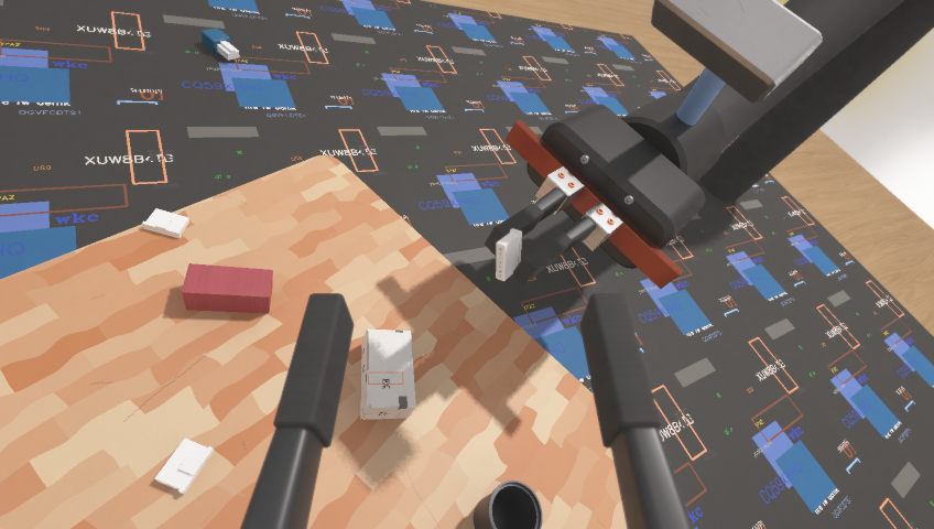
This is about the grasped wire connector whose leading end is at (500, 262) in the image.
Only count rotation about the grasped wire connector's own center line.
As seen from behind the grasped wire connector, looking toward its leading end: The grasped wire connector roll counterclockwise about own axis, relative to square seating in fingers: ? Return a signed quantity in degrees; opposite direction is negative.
-30

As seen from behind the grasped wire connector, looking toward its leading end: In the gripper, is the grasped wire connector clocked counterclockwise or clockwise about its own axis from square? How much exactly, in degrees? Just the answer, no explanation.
clockwise, 30°

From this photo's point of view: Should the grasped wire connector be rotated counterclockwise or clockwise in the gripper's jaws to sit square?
clockwise
